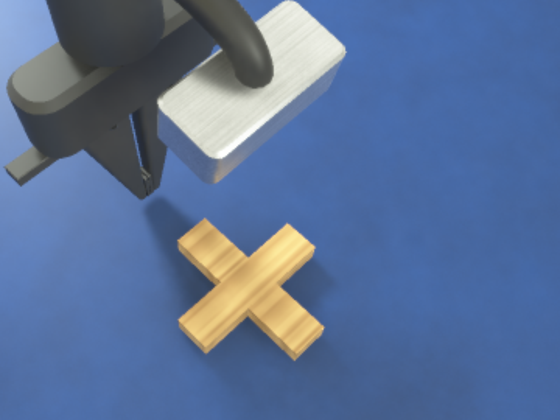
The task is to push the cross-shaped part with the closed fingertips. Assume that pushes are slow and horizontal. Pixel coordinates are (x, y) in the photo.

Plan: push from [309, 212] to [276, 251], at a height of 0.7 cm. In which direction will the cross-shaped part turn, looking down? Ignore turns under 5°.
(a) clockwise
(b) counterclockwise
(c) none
c
